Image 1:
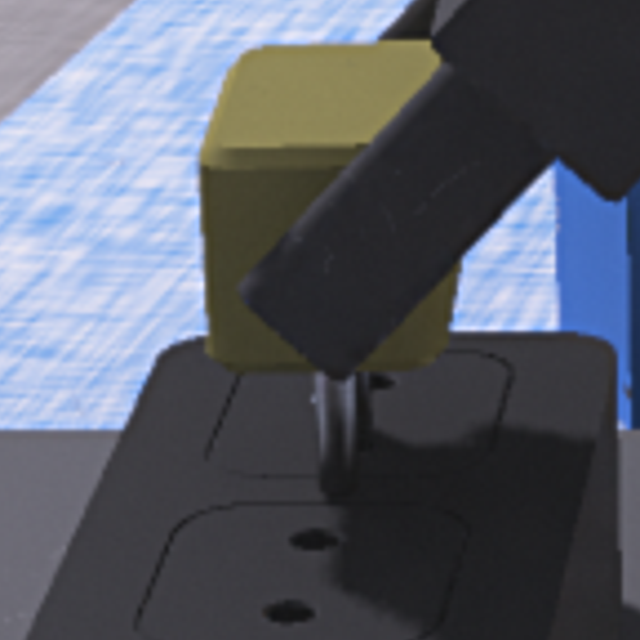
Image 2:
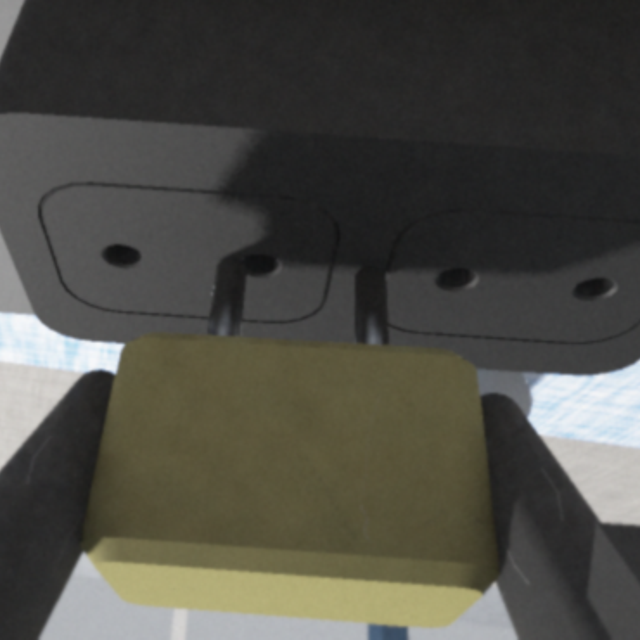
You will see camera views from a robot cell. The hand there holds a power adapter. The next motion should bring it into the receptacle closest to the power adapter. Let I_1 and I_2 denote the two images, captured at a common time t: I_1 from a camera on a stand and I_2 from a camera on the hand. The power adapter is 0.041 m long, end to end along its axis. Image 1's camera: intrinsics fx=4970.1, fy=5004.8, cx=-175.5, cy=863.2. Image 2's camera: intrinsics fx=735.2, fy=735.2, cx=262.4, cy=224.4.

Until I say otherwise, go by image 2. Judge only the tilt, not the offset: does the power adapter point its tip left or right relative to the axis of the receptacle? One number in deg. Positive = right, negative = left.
0.8

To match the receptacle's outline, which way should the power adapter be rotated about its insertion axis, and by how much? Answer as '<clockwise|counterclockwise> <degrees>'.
clockwise 3.1

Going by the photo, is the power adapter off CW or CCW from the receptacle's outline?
It's off 3.1° CCW.

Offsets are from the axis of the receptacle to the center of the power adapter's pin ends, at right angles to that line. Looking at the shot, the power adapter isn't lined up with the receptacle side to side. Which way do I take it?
Left
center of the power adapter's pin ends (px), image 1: [346, 460]
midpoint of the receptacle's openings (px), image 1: [361, 412]
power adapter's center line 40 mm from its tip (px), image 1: [330, 100]
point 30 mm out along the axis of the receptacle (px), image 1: [350, 151]
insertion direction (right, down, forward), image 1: [0.09, 0.90, 0.43]
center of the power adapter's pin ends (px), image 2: [300, 269]
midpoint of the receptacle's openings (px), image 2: [191, 261]
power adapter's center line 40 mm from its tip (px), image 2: [285, 589]
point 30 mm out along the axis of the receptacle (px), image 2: [160, 480]
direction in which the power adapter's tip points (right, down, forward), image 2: [0.07, -0.80, 0.60]
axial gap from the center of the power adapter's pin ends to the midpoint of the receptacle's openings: 0.3 mm
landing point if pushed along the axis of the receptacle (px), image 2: [300, 268]
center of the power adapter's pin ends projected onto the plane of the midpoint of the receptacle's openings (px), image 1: [346, 462]
